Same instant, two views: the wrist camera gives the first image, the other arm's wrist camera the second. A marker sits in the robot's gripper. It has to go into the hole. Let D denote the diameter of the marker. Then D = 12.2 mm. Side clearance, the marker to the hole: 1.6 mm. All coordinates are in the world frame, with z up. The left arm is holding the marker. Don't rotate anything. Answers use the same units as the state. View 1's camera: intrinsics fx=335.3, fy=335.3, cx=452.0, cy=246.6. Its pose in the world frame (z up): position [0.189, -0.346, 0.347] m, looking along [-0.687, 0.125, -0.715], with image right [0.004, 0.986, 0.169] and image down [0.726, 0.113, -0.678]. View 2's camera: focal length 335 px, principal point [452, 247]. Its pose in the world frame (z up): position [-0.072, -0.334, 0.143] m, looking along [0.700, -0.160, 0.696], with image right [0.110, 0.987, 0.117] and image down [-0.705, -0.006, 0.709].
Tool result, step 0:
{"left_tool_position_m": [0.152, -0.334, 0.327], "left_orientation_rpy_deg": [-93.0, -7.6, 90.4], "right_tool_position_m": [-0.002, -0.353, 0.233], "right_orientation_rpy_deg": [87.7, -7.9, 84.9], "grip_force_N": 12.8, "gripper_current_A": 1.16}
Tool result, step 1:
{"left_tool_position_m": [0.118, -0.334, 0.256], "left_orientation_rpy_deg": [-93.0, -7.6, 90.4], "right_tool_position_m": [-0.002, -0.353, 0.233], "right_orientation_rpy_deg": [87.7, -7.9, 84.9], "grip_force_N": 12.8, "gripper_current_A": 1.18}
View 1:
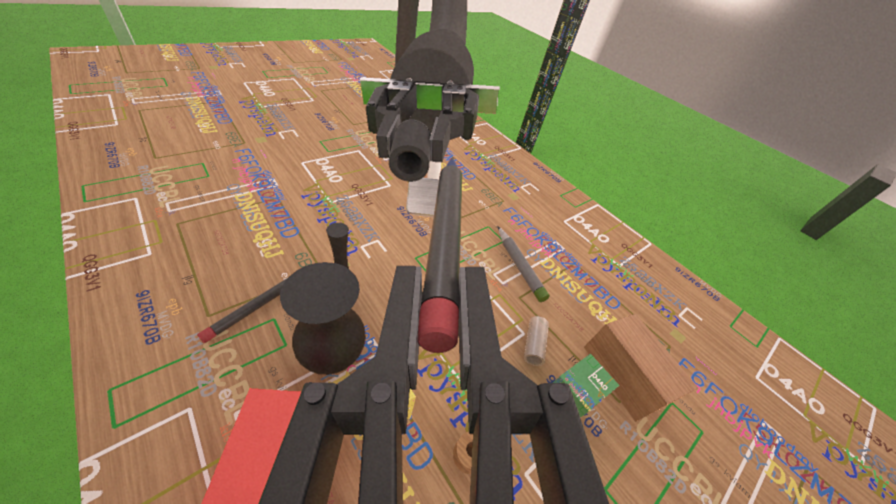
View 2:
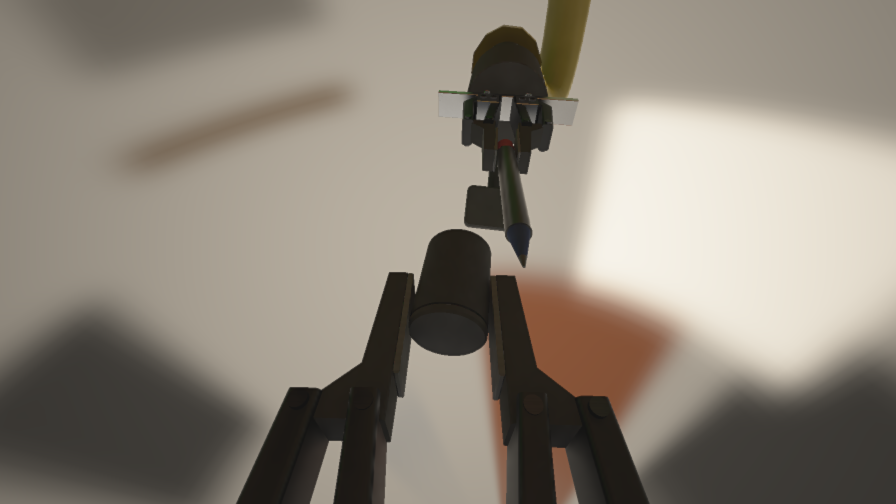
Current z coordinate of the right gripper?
0.233 m

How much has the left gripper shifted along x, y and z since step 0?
[-0.034, 0.000, -0.071]

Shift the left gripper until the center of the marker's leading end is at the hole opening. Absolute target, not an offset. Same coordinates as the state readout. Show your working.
Now at [0.118, -0.334, 0.256]
Move by [-0.002, -0.025, -0.010]
x: 0.118 - 0.002 = 0.116
y: -0.334 - 0.025 = -0.359
z: 0.256 - 0.010 = 0.246
Final answer: [0.116, -0.359, 0.246]
